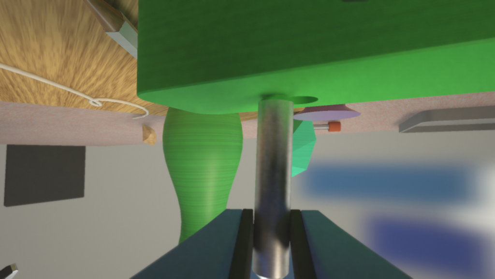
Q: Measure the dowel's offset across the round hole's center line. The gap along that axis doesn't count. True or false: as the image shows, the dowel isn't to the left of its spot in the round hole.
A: False
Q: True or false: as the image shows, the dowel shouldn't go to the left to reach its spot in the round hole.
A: True
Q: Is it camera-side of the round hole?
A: Yes.
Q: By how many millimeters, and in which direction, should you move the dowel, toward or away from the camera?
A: 6 mm away from the camera
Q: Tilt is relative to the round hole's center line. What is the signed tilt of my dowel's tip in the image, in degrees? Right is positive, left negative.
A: 3°
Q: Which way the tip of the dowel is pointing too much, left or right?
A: It points too much to the right.
